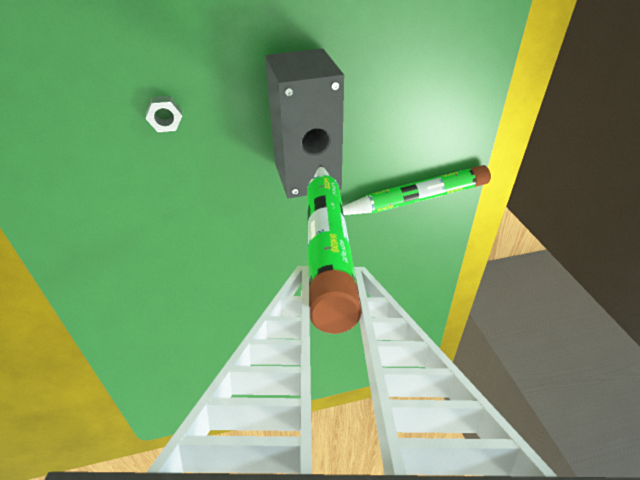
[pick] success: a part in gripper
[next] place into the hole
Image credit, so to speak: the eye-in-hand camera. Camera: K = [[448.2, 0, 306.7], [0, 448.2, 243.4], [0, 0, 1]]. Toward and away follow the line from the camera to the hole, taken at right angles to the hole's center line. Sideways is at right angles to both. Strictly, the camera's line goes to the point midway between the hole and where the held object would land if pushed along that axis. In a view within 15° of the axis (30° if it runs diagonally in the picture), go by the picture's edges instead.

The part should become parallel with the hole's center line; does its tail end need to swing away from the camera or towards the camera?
away
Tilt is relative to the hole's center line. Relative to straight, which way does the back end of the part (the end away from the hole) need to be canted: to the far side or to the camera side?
Far side
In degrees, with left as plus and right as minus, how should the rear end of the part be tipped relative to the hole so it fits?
-6°
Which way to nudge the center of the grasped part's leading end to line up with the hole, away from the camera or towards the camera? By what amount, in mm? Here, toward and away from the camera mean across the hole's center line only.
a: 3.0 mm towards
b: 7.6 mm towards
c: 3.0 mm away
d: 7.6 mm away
a
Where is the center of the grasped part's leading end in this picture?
(320, 165)
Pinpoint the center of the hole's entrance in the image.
(316, 141)
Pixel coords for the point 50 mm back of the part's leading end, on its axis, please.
(323, 198)
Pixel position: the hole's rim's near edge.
(310, 131)
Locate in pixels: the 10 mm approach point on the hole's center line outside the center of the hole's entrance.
(320, 149)
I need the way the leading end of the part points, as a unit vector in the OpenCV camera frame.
[-0.01, -0.48, 0.88]
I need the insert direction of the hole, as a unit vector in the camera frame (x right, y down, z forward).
[-0.24, -0.64, 0.73]
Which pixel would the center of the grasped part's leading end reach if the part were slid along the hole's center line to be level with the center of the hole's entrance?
(312, 148)
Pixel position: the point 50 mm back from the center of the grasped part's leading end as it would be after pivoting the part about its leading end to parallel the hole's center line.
(345, 216)
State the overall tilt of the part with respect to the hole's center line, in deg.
18°
